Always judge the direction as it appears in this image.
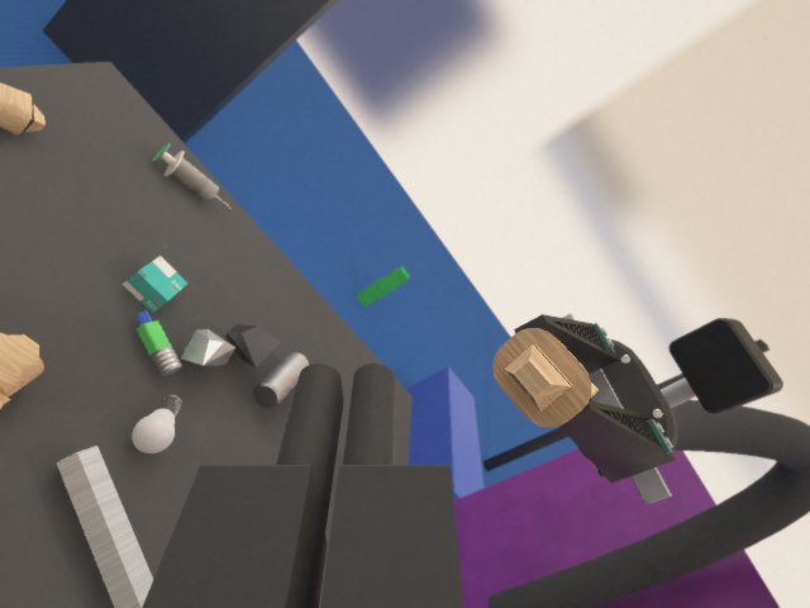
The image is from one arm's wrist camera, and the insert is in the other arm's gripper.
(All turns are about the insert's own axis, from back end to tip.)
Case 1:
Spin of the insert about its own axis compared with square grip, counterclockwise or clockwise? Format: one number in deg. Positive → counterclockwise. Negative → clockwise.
14
